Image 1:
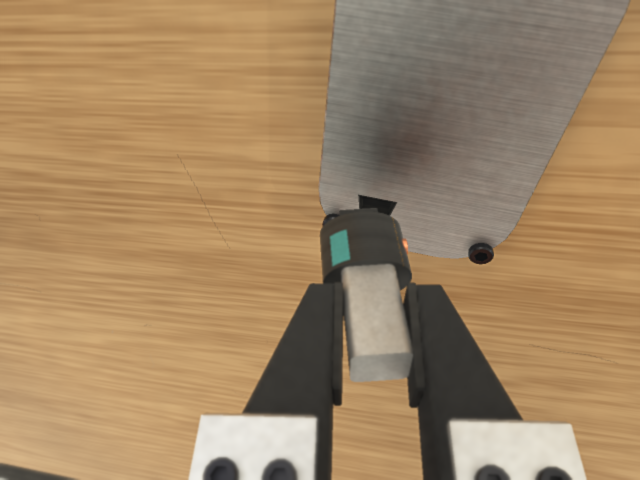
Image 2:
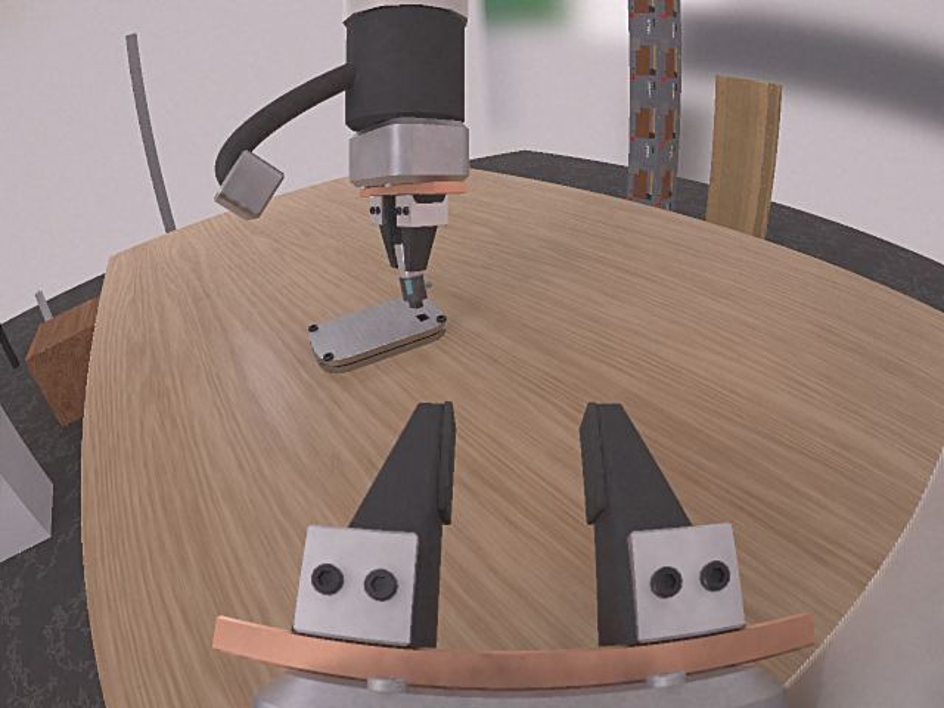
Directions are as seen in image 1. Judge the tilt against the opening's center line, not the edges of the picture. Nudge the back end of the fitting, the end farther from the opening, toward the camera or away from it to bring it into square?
Toward the camera
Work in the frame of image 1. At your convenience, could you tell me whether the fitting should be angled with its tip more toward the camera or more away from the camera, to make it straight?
Away
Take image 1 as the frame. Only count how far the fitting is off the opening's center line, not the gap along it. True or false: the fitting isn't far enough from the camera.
True
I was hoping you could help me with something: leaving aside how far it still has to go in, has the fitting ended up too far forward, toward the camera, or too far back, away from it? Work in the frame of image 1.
forward
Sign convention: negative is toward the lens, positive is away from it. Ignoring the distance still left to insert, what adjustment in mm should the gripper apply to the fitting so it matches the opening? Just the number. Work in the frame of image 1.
4.1
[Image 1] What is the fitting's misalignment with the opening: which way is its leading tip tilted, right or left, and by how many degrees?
Left, 15 degrees
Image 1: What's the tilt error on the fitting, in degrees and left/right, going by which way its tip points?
15° left
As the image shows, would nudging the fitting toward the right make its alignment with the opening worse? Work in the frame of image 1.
No
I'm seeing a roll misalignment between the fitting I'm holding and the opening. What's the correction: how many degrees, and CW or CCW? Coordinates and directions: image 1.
6° CW
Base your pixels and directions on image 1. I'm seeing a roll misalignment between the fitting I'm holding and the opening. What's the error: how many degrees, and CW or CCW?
6° CCW
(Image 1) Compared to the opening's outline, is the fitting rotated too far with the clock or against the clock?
against
